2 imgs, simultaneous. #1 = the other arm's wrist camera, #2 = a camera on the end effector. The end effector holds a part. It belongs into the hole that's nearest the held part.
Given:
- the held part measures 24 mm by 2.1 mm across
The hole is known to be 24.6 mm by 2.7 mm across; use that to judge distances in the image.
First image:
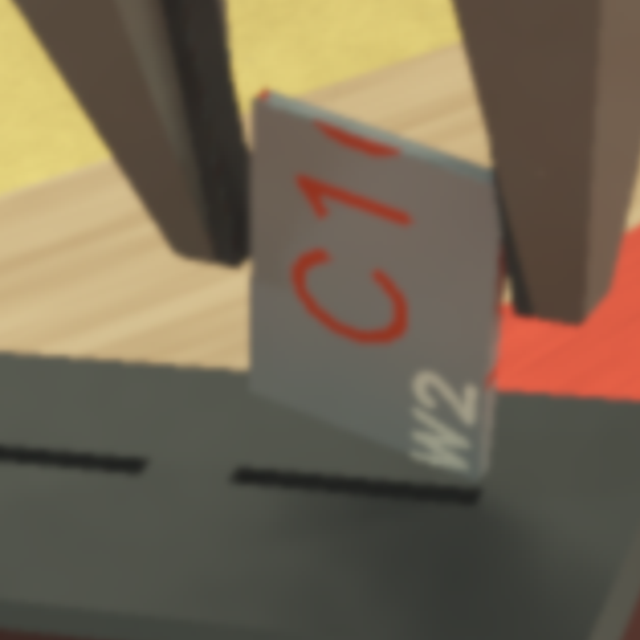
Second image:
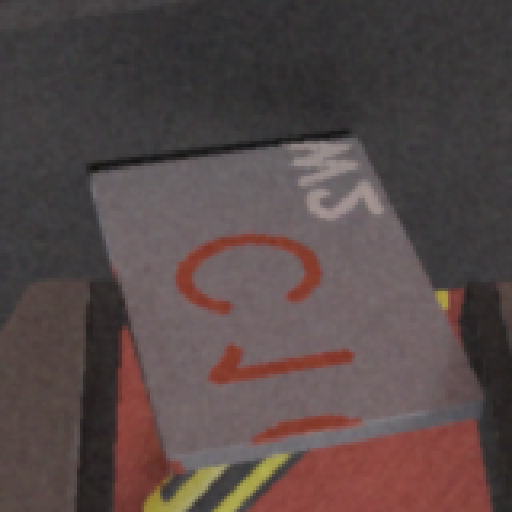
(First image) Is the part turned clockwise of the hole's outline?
Yes.
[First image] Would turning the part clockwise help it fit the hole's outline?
No.
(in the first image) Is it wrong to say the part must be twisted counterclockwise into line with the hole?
No
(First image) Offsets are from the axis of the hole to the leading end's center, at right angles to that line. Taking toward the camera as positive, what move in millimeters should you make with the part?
2.1 mm
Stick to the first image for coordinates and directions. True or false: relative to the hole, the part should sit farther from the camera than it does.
False
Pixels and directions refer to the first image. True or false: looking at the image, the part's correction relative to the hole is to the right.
False
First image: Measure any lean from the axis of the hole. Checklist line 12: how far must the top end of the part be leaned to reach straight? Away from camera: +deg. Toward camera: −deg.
7°
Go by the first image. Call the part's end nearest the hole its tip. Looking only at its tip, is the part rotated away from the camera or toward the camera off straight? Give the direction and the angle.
Away from the camera, 7°
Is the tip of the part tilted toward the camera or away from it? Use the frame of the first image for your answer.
away
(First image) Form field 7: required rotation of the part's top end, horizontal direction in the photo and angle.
Left, 10°
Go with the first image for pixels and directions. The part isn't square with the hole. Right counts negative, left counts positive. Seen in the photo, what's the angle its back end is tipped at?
-10°
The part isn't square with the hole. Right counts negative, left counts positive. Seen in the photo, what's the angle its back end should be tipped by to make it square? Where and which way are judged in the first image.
10°
